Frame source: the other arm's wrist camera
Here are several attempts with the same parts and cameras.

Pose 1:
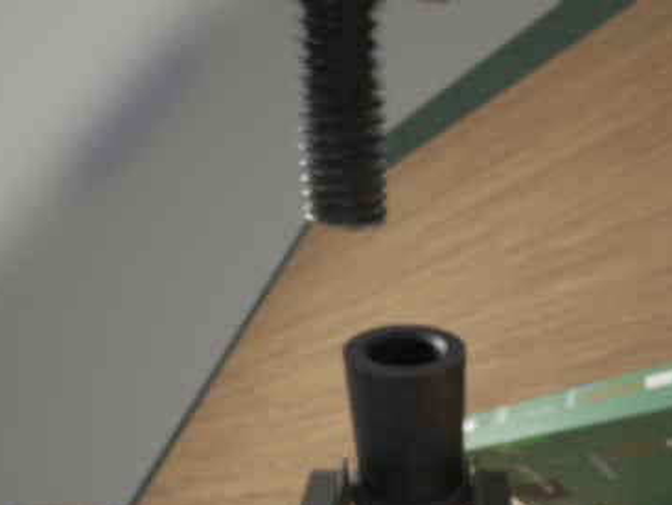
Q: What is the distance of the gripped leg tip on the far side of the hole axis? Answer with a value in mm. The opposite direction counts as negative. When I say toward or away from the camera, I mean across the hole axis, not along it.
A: -1

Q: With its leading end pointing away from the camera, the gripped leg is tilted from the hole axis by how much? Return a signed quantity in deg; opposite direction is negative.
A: +2

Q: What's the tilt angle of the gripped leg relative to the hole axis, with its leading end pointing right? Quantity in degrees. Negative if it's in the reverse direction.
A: -4

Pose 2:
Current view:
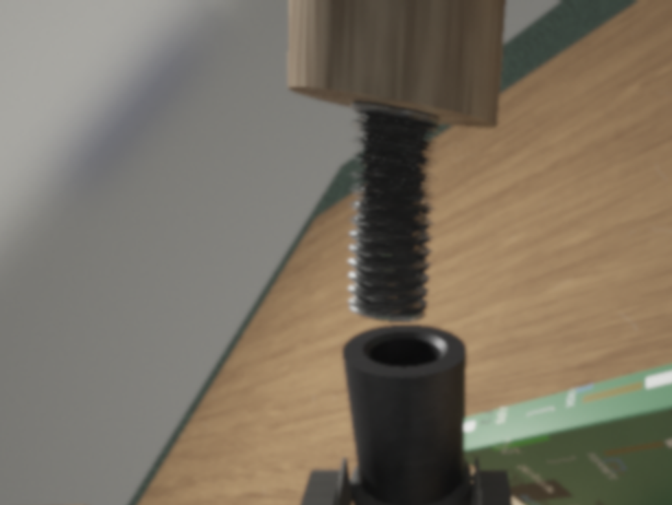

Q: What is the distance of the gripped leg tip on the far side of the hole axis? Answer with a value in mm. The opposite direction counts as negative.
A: -6

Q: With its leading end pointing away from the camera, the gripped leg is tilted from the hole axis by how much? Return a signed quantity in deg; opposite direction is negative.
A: -7

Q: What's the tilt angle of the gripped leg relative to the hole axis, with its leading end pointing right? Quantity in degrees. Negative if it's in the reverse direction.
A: -6

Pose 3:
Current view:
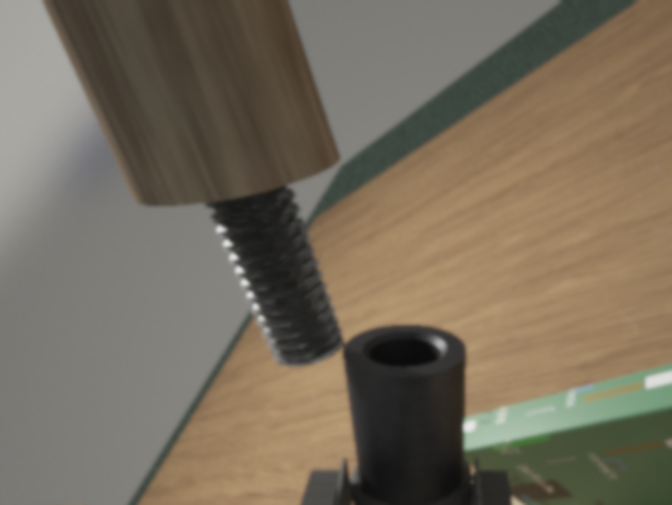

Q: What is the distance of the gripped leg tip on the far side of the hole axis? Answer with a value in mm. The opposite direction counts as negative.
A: -1

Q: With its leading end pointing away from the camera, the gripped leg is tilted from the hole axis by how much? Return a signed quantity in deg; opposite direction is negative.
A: +2

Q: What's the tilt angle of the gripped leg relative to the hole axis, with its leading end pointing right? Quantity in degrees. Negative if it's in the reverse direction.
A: +10

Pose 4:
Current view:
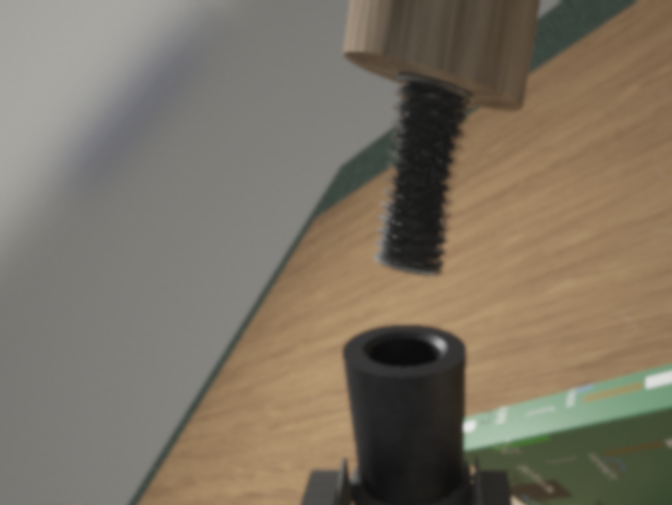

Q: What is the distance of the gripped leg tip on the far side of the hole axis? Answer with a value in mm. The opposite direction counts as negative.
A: +4

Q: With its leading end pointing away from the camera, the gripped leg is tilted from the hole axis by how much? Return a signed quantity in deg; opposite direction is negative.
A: -7

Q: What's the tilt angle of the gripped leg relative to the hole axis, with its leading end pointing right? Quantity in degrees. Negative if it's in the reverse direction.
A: -12

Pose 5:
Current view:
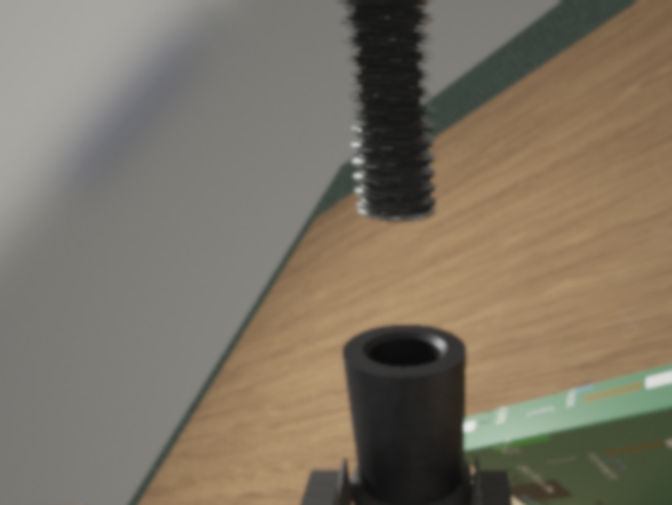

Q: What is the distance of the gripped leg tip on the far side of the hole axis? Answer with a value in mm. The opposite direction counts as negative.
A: 0

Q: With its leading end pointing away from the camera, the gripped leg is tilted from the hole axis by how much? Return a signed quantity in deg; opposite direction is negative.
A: 0

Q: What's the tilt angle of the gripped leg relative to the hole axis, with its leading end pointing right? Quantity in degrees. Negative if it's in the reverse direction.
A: 0

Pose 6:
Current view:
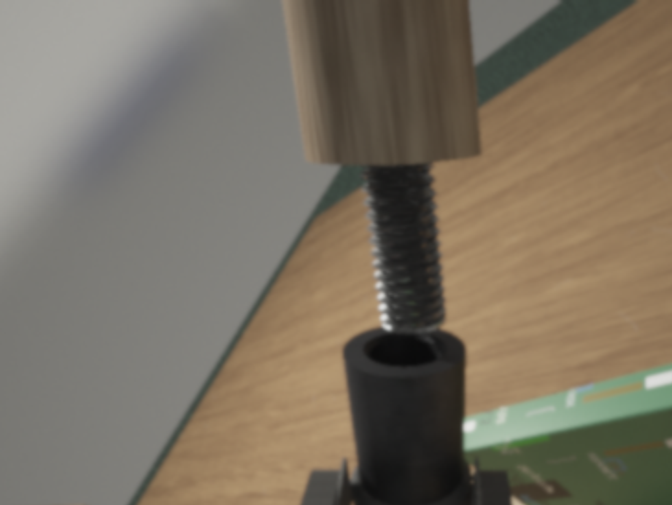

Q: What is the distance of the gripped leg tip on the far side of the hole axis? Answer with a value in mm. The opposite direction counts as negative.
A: +4

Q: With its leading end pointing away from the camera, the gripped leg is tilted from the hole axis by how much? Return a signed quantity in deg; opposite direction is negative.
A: -2

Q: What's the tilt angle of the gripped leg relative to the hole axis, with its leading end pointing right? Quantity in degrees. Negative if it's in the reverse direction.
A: +4

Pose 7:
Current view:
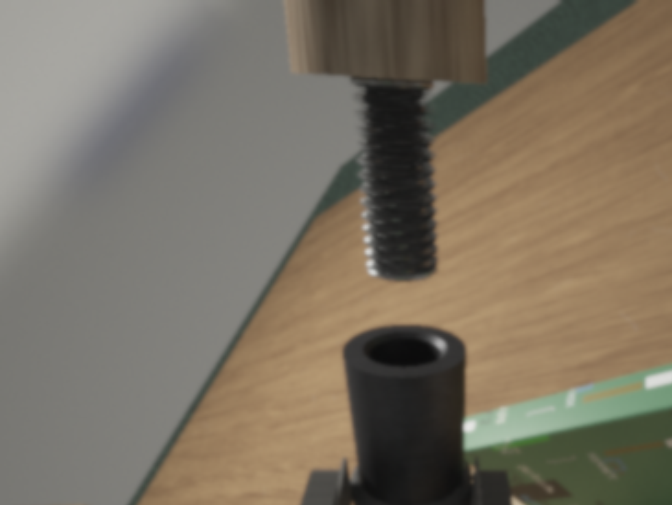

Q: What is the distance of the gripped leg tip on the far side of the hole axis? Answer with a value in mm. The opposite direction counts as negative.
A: +3

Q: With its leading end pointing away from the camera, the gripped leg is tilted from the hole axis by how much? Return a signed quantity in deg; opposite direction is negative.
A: -1

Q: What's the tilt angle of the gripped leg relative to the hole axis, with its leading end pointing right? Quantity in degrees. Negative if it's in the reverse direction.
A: 0
